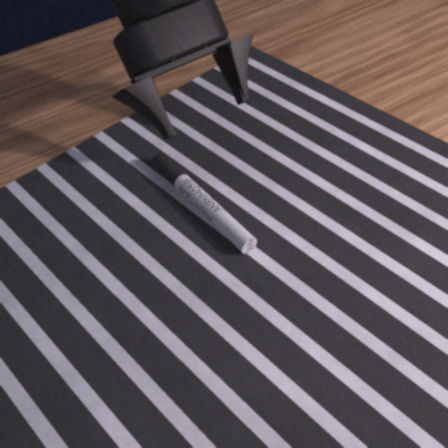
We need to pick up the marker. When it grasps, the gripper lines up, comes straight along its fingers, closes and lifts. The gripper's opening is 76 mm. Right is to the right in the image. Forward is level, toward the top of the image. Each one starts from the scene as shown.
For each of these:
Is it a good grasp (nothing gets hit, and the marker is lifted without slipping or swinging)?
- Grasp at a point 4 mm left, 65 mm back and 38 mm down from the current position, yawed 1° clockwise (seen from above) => Yes
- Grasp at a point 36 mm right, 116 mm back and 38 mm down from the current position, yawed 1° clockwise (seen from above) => Yes
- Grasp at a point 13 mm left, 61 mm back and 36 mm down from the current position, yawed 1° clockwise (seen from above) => Yes
